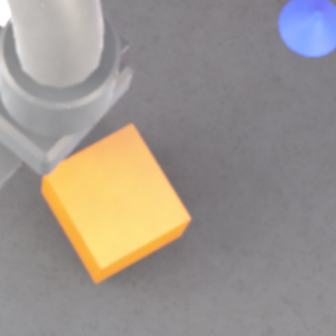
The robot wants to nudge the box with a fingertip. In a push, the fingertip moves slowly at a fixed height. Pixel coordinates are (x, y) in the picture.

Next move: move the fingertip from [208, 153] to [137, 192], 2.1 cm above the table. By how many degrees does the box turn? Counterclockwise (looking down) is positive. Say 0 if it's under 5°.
0
